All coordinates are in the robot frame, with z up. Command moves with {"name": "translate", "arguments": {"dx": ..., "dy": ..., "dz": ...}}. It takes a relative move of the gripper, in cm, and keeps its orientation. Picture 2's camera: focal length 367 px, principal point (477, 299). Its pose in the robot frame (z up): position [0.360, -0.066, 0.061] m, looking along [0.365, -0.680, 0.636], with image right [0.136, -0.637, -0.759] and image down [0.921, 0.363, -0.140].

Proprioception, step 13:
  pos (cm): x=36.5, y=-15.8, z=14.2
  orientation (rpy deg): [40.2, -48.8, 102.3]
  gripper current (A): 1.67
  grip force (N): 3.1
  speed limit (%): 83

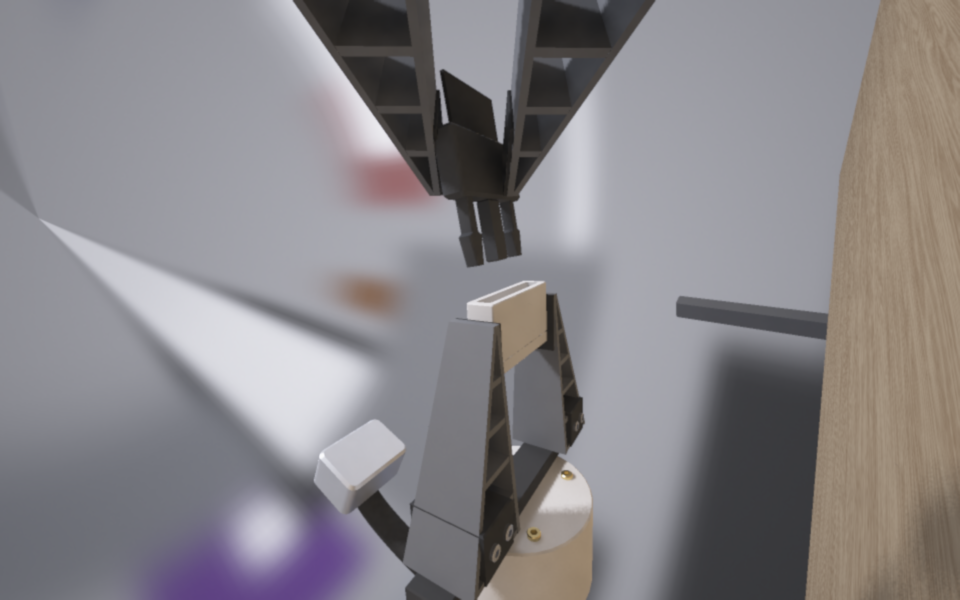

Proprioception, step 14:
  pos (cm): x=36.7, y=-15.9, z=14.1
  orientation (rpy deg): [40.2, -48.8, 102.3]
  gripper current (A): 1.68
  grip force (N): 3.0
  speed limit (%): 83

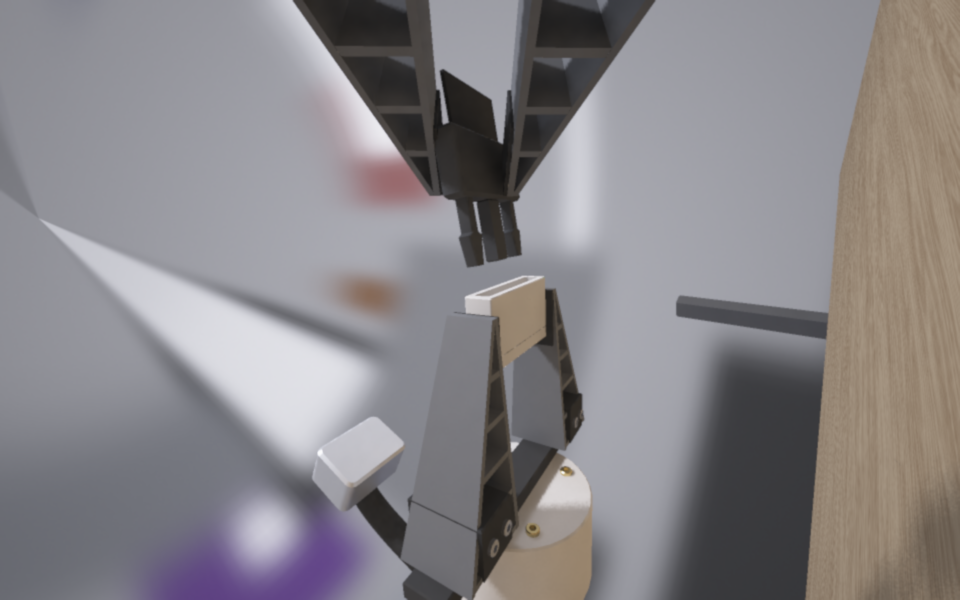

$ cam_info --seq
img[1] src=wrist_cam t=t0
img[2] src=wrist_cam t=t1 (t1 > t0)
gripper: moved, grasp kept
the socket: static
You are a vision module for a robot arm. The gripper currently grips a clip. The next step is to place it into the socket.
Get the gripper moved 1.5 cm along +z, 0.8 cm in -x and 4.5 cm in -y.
{"name": "translate", "arguments": {"dx": -0.8, "dy": -4.5, "dz": 1.5}}
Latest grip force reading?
3.0 N
